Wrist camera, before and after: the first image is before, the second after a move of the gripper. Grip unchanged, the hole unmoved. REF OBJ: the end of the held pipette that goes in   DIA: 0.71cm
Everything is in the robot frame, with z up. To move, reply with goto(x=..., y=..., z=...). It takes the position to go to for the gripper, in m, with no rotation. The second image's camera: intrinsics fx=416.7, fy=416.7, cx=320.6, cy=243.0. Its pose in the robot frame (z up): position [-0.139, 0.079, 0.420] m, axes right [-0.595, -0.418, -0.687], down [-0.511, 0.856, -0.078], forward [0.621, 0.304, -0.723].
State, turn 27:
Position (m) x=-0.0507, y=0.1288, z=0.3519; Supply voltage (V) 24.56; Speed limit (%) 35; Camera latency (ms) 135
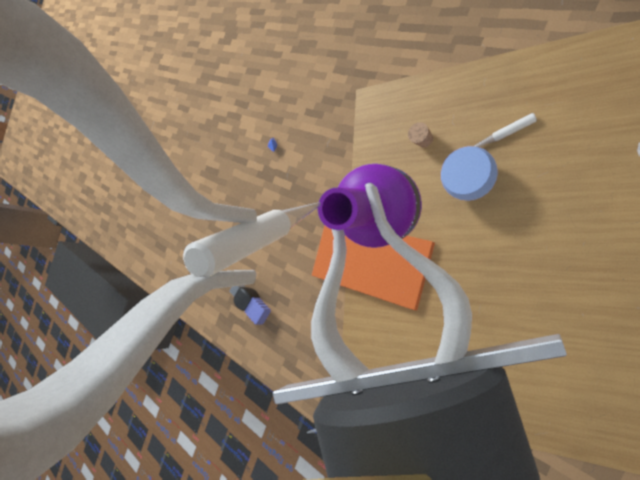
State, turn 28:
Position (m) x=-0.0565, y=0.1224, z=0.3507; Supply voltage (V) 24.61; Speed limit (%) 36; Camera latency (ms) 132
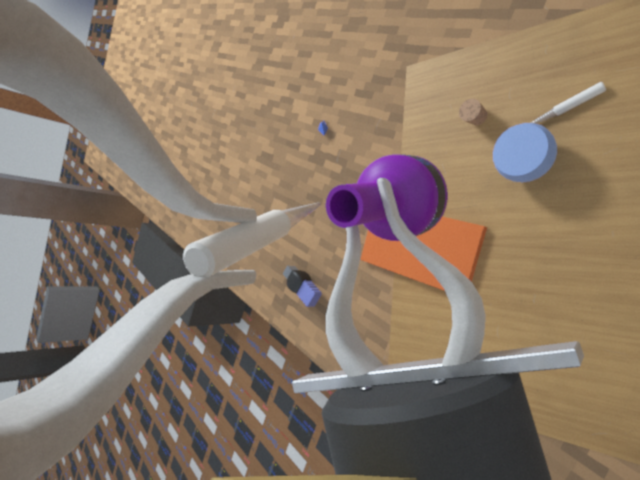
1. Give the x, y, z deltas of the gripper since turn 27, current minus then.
x=-0.0058, y=-0.0064, z=-0.0012
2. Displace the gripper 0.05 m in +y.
goto(x=-0.0565, y=0.1724, z=0.3507)
